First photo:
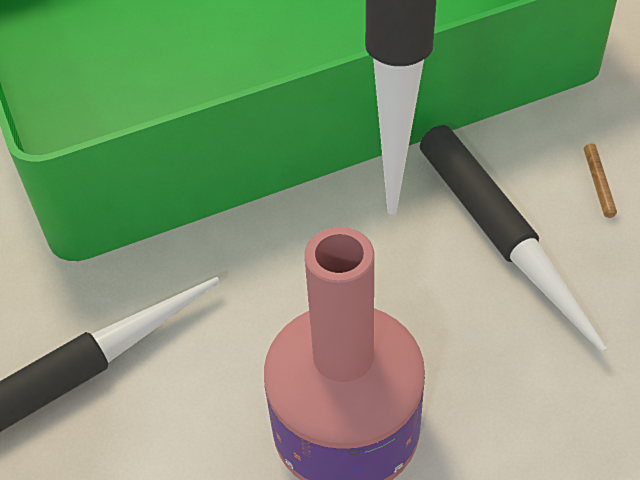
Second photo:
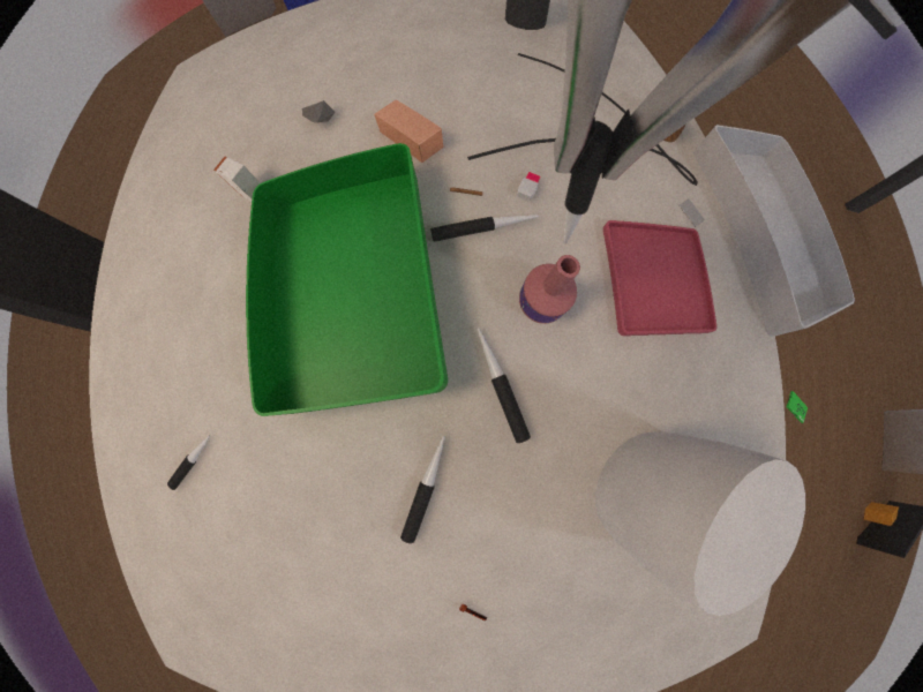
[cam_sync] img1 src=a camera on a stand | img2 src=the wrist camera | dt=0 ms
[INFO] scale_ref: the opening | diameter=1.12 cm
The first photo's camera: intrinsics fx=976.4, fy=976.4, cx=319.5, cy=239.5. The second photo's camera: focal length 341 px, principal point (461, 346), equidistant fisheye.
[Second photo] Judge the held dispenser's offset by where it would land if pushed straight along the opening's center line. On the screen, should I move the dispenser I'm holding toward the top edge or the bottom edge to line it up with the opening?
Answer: bottom

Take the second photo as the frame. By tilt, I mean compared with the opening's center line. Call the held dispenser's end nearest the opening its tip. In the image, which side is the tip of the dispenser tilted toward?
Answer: Right

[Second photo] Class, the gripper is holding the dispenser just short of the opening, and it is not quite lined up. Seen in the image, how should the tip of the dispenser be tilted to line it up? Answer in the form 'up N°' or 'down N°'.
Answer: up 3°

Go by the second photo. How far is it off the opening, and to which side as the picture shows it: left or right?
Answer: 3 mm to the left
